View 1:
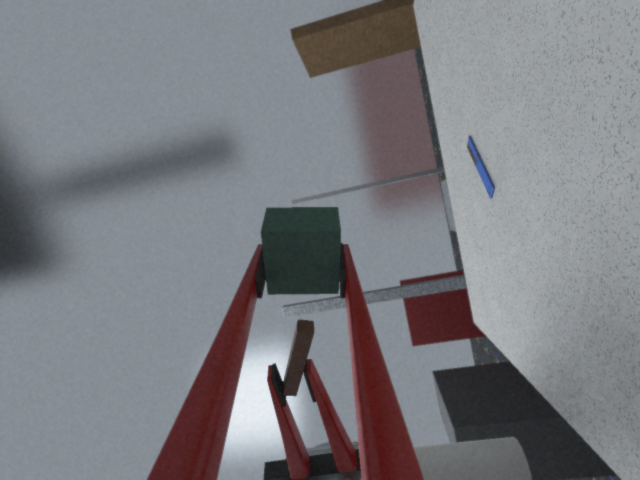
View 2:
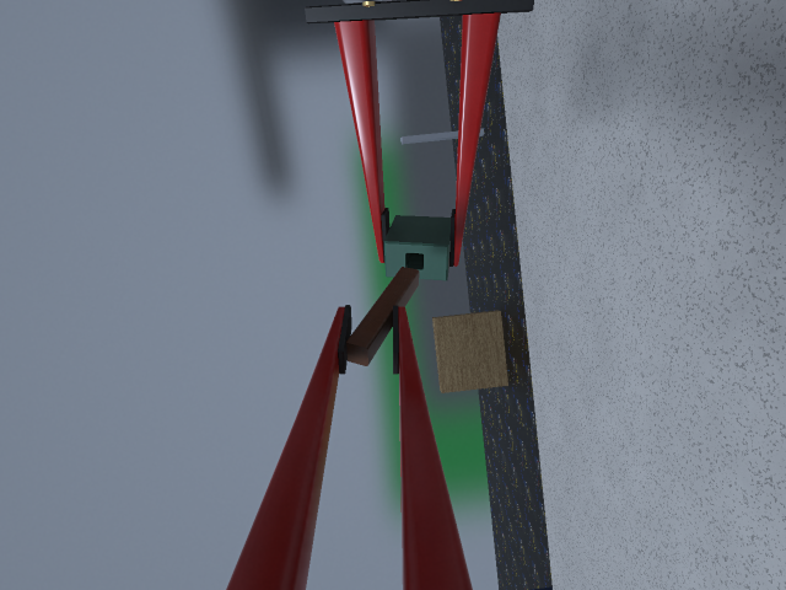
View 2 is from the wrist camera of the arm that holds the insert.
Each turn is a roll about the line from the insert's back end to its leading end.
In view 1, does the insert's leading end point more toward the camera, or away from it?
Toward
